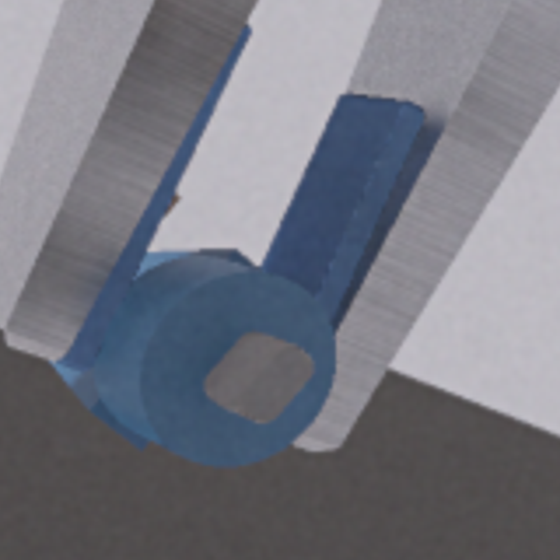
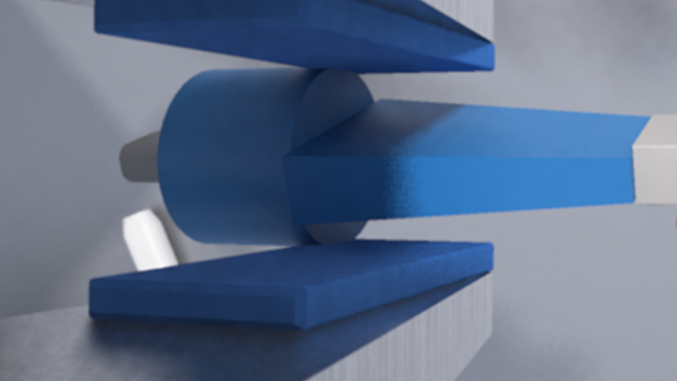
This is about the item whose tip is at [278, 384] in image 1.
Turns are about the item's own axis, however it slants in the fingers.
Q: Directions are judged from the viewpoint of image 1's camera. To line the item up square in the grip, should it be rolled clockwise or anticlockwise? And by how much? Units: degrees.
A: Anticlockwise, 18°
